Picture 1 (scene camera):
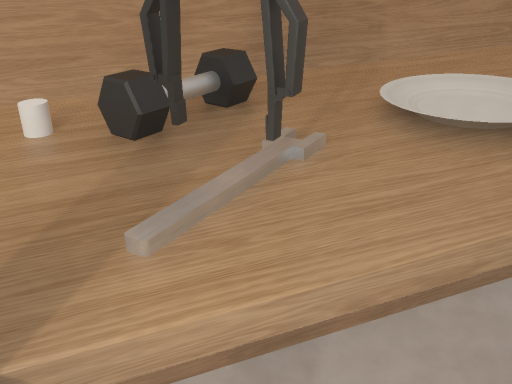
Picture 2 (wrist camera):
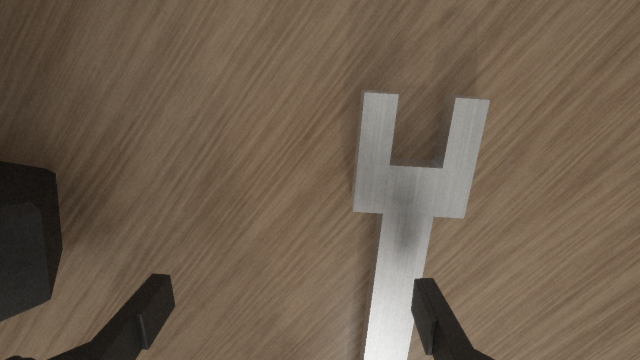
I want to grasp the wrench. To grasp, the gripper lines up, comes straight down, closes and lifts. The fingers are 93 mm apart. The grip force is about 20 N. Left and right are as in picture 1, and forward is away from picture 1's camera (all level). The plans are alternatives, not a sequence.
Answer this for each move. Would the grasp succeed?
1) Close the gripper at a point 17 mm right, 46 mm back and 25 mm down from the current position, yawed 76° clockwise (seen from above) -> No
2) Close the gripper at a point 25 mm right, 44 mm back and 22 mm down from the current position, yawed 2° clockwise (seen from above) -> Yes
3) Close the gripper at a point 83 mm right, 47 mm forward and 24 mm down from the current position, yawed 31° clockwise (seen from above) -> No
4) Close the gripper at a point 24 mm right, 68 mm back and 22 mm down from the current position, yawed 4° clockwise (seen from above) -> Yes
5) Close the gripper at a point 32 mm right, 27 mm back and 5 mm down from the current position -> No
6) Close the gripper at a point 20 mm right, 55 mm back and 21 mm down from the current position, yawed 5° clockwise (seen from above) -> Yes
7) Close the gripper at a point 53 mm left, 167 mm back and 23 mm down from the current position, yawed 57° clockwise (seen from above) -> No
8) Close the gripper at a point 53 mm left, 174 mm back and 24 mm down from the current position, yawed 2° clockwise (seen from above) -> No
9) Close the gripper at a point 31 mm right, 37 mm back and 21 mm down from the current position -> Yes
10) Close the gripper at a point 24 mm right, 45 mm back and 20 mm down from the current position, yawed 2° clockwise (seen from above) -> Yes
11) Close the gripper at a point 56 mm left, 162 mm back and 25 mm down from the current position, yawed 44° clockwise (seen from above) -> No
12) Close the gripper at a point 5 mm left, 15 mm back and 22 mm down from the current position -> No
